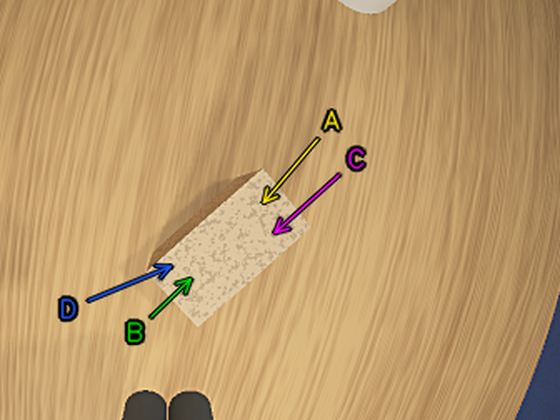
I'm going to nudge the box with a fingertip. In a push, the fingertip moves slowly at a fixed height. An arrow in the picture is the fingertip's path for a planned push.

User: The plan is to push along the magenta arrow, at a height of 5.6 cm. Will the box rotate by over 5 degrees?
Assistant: Yes
